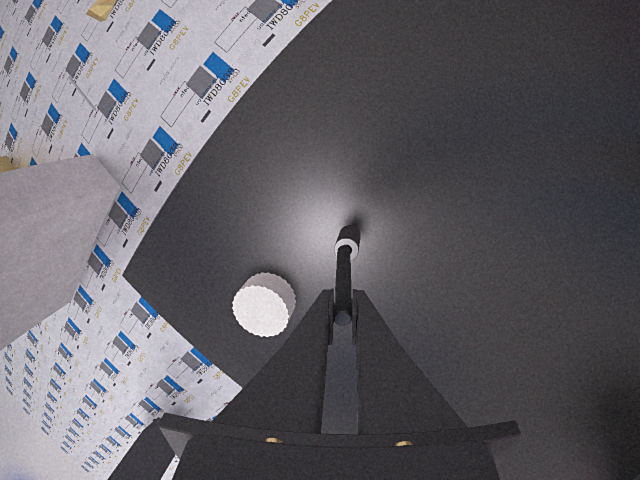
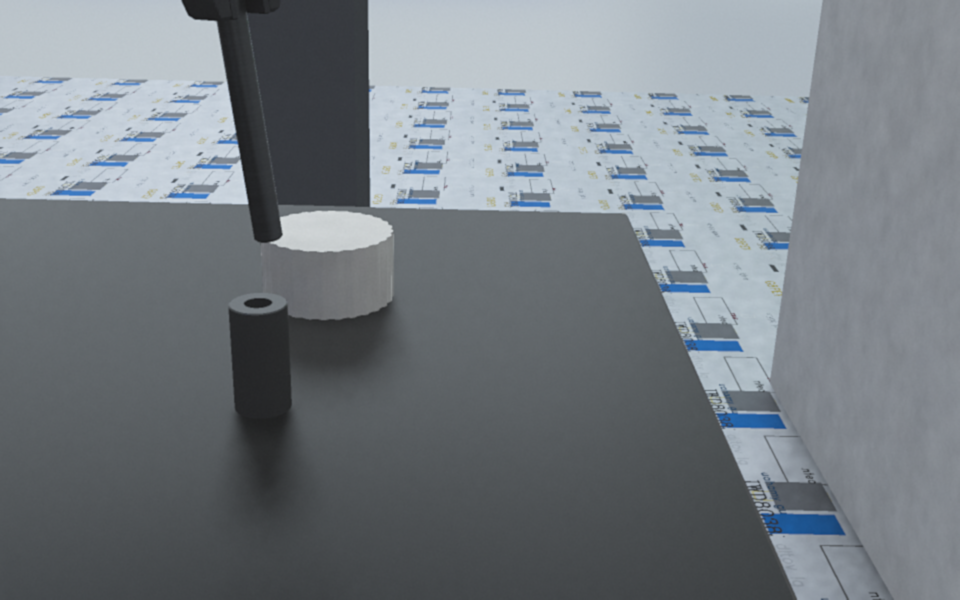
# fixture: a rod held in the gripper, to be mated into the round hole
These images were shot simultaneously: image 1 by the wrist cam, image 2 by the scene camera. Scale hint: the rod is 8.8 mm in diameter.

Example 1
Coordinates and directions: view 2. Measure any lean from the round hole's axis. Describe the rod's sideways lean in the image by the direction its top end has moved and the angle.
Left, 6°

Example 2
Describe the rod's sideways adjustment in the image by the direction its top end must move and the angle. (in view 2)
Right, 6°

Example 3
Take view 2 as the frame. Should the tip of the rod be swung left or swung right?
It should be swung left.

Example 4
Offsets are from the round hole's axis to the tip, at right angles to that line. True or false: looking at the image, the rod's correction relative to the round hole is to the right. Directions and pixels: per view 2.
False

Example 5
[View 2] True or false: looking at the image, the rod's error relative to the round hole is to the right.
True

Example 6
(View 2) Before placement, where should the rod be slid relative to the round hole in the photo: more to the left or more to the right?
It should be slid more to the left.

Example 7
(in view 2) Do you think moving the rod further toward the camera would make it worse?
Yes

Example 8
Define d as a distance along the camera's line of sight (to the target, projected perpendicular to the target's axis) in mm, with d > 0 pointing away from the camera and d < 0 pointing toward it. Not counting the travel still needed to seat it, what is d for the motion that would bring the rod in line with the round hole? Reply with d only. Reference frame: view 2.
7.0
